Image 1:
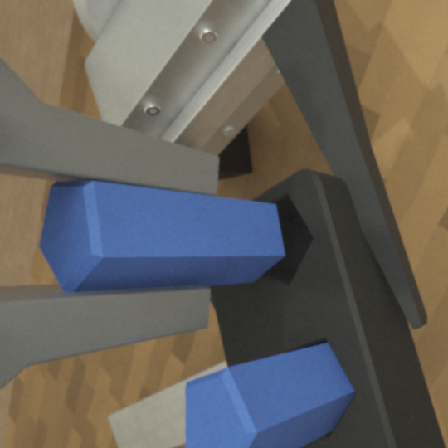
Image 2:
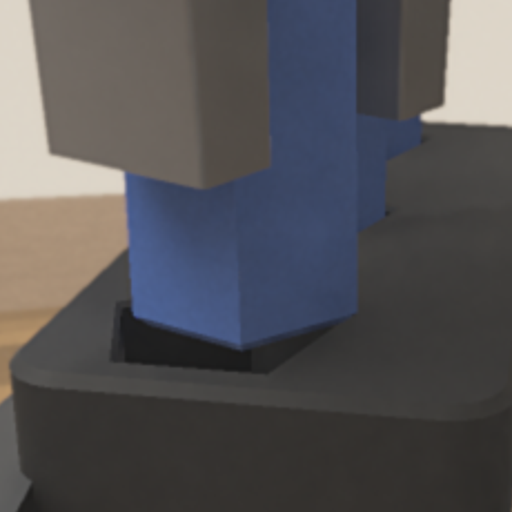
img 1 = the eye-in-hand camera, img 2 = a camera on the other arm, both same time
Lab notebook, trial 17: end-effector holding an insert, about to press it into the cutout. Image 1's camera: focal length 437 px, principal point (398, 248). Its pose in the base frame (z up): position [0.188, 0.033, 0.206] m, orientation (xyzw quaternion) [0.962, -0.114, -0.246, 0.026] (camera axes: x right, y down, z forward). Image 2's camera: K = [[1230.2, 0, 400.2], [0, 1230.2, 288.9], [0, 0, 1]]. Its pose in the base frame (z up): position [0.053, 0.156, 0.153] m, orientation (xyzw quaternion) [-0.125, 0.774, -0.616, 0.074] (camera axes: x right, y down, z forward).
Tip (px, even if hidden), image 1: (258, 239)
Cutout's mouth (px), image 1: (276, 240)
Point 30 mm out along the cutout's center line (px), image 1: (167, 234)
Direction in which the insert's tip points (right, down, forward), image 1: [0.50, 0.01, 0.87]
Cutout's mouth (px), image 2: (218, 325)
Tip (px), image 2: (248, 312)
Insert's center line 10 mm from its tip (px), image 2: (244, 217)
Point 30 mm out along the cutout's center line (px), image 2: (208, 33)
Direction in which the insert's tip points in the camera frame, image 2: [-0.01, 0.94, 0.34]
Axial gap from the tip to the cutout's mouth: 0.24 cm
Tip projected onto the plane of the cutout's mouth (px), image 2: (248, 334)
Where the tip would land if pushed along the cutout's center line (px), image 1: (265, 239)
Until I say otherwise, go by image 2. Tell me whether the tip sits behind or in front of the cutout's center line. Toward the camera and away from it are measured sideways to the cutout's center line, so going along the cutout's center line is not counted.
In front
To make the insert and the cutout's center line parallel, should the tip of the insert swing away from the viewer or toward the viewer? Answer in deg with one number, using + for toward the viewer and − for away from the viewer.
-1.6
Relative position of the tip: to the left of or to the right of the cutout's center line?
Right
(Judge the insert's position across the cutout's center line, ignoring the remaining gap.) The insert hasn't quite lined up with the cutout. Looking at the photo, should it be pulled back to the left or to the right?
It should be pulled back to the left.
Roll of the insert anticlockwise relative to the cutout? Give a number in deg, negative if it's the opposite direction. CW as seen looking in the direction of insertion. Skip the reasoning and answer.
-24.6
